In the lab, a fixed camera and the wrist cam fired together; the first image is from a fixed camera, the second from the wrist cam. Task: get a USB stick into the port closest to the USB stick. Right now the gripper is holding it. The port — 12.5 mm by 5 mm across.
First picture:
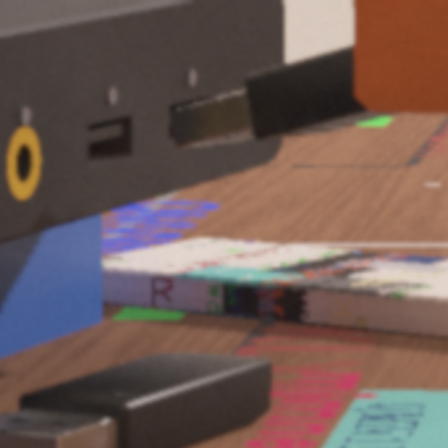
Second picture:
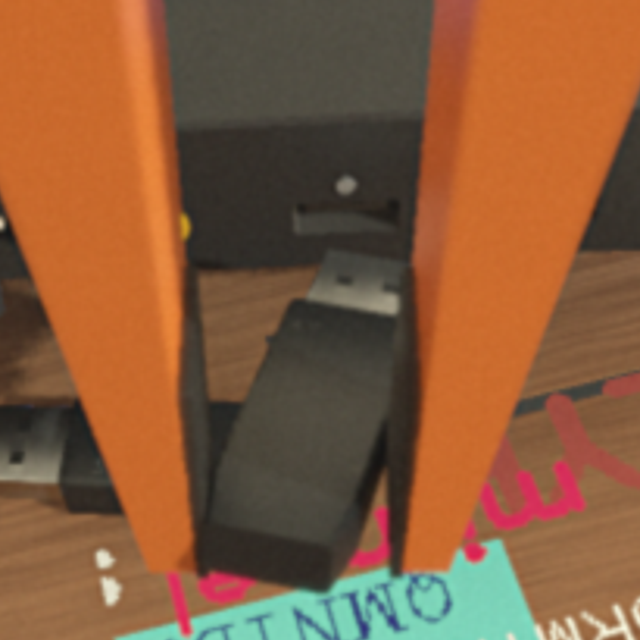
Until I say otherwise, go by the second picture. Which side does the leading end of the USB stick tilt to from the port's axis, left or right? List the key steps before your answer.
Leading end at (377, 273)
30 mm back along its center line: (312, 440)
If it were straight, that would be at (385, 494)
The difference has a component of 70.7 px left
At about 10.0 px/mm, that's 70.7 / 10.0 = 7.1 mm
Its tail end leans asin(7.1 / 30) = 14° that way, so its leading end points right
Answer: right
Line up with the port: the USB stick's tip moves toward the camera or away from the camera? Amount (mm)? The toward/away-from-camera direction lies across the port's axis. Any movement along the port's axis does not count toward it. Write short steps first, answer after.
The second picture: leading end at (377, 273), port at (347, 217)
The first picture: leading end at (202, 126), port at (110, 140)
Let g be the gap along the axis, d the offset away from the second picture's camera, and s the offset to the right in the second picture
s ≈ 3.3 mm
In the second picture it looks 6.4 mm out along the axis: 0.71 g + 0.7 d - 0.01 s = 6.4
In the first picture it looks -1.8 mm across the axis (down is positive): 0.99 d - 0.11 s = -1.8
Solving: g = 10.5 mm, d = -1.5 mm
Answer: away, 1.5 mm
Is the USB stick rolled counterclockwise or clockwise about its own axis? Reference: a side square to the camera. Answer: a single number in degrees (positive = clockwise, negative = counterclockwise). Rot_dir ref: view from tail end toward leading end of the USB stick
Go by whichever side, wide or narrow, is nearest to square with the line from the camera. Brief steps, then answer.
Across its leading end, its midline runs from (326, 264) to (429, 282)
Square to the camera, that would run from (328, 254) to (427, 293)
So it's rolled about 14° counterclockwise
Answer: -14
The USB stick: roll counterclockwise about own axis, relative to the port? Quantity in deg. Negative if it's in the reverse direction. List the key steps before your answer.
Across its leading end, its midline runs from (326, 264) to (429, 282)
Matched to the port, that would run from (326, 267) to (430, 279)
So it's rolled about 4° clockwise
Answer: -4
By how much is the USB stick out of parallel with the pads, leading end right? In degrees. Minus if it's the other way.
14
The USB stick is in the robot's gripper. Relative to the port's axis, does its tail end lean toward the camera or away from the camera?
toward
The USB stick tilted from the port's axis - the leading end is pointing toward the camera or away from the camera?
away
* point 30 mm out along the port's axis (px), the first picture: (349, 144)
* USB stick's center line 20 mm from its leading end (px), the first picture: (339, 89)
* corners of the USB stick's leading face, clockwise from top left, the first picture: (167, 111), (230, 105), (237, 142), (173, 149)
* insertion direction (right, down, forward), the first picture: [-0.83, -0.12, 0.54]
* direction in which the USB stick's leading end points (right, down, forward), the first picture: [-0.64, 0.06, 0.76]
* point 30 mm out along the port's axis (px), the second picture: (351, 422)
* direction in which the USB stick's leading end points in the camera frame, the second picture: [0.25, -0.64, 0.72]
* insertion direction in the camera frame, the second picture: [0.00, -0.82, 0.57]
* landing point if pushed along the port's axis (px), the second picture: (375, 206)
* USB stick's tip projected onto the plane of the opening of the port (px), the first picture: (122, 125)
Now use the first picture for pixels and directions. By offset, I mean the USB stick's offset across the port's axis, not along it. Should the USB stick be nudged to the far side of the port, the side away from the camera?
No
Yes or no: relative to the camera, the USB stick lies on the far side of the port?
Yes
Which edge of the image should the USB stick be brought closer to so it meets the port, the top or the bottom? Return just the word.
bottom
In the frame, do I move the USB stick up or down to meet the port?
down
